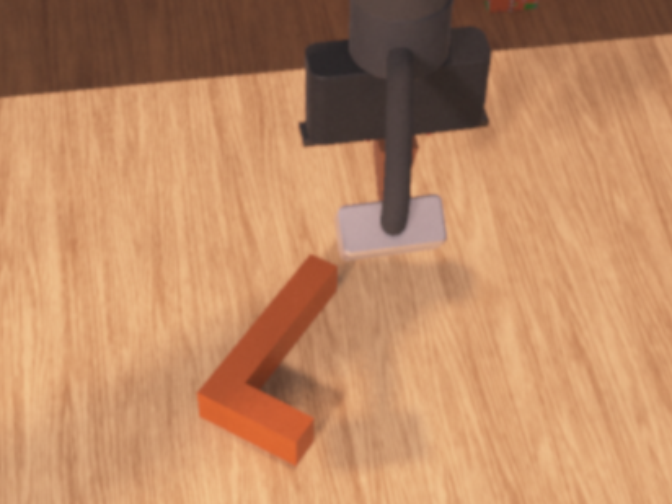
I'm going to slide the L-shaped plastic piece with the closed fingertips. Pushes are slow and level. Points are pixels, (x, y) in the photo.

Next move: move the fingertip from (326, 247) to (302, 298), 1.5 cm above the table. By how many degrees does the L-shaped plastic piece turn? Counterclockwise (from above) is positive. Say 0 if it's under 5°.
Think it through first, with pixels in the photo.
In the photo, it goes mostly down.
The center of mass is at (270, 362).
The push's line passes through the center of mass.
Pushing down, through the center of mass, slides it with almost no turn.
Answer: 0
